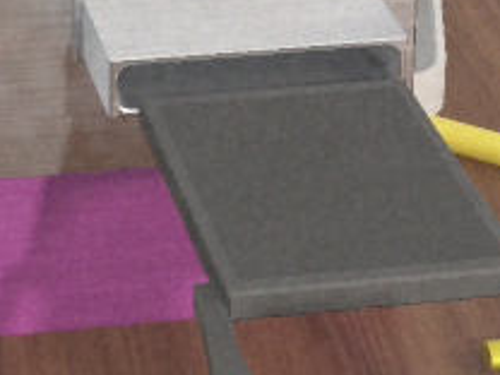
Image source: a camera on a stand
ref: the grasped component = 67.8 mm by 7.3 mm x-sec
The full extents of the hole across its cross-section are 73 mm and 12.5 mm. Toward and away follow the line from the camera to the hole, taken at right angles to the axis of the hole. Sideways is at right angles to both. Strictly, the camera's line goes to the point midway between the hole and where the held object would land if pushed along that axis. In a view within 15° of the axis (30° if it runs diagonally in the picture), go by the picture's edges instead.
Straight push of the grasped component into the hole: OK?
Yes. It's lined up and straight, so guide it straight in.
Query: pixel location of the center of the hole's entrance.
(259, 78)
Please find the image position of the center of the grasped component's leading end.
(271, 100)
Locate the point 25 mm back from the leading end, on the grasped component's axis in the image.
(297, 147)
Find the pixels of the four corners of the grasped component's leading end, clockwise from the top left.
(141, 101), (400, 80), (399, 99), (141, 120)
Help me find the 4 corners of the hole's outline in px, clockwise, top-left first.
(117, 66), (399, 44), (398, 89), (117, 111)
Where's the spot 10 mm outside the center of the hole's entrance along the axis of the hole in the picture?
(269, 95)
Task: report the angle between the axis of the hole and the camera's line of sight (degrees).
30
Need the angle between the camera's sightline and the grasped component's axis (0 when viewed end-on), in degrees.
31
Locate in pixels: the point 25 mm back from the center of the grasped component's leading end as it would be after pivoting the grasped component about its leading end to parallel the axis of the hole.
(297, 147)
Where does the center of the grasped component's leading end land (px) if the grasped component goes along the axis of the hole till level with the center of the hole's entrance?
(259, 78)
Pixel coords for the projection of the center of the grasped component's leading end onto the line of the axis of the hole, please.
(271, 100)
